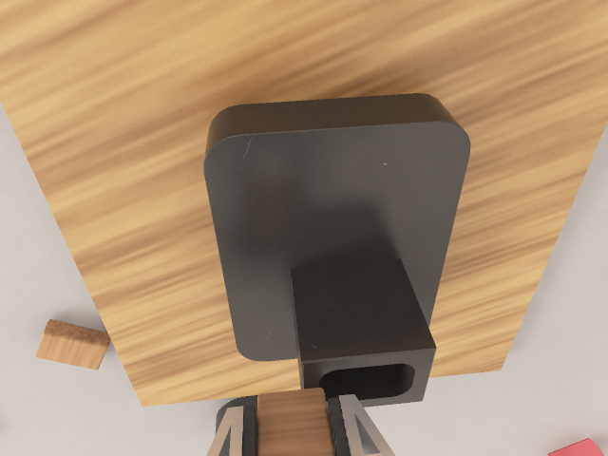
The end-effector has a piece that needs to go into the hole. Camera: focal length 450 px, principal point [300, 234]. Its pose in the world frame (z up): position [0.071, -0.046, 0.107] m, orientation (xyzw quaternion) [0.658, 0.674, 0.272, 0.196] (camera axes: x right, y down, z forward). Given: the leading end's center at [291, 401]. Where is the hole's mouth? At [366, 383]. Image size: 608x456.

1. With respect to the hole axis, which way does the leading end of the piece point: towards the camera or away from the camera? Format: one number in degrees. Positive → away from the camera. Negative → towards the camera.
+18

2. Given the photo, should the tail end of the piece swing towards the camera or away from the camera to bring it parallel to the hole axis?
away

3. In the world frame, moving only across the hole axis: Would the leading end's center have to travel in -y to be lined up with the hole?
no

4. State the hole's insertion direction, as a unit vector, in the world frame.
[0.00, 0.00, -1.00]

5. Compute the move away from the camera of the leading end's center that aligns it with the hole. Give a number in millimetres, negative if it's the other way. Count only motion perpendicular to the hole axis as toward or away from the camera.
-0.4

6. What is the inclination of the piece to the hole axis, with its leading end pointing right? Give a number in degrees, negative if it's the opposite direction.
-2

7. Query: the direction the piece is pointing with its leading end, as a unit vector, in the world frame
[0.31, 0.03, -0.95]

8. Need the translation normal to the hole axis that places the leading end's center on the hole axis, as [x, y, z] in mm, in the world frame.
[-3.6, 16.9, 0.0]
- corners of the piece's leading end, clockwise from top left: [256, 393], [323, 386], [324, 408], [259, 416]
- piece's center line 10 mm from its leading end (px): [294, 435]
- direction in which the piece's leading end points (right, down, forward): [-0.08, -0.35, 0.93]
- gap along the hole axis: 1.1 mm
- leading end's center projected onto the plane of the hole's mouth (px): [290, 396]
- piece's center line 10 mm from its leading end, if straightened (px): [295, 445]
